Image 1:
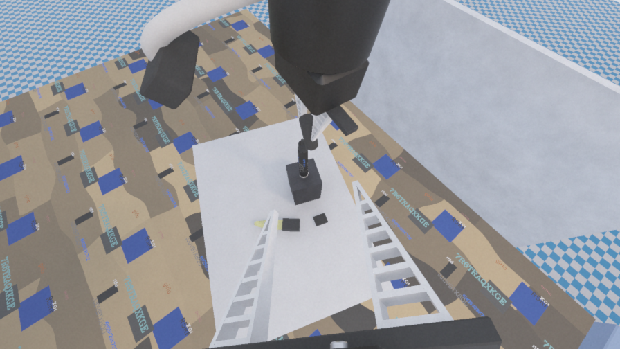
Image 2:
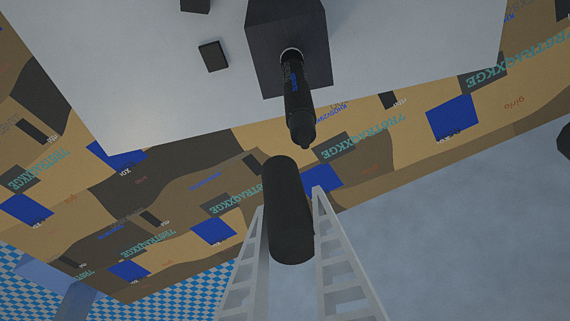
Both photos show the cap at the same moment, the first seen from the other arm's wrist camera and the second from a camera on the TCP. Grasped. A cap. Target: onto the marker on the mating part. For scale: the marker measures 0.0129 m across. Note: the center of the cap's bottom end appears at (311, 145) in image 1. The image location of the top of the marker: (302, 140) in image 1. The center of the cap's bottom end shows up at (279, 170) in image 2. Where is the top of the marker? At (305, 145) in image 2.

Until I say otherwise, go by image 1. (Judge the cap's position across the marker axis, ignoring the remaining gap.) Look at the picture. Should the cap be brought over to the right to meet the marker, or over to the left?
left
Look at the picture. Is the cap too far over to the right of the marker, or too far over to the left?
right
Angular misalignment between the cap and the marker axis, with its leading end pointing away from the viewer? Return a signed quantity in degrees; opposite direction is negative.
-4
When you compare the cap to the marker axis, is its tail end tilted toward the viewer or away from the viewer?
Away
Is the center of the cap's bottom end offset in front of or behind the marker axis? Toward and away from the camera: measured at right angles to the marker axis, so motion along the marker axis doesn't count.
In front
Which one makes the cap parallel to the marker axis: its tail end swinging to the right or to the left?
Right
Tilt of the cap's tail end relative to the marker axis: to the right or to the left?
Left
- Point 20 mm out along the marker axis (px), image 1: (301, 130)
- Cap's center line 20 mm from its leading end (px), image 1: (309, 135)
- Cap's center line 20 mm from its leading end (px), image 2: (284, 197)
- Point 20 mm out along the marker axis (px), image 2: (309, 176)
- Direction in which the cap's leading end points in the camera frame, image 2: [-0.12, -0.51, 0.85]
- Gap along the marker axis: 3 mm
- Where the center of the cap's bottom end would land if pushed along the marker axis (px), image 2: (279, 166)
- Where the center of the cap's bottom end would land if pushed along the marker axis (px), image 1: (311, 146)
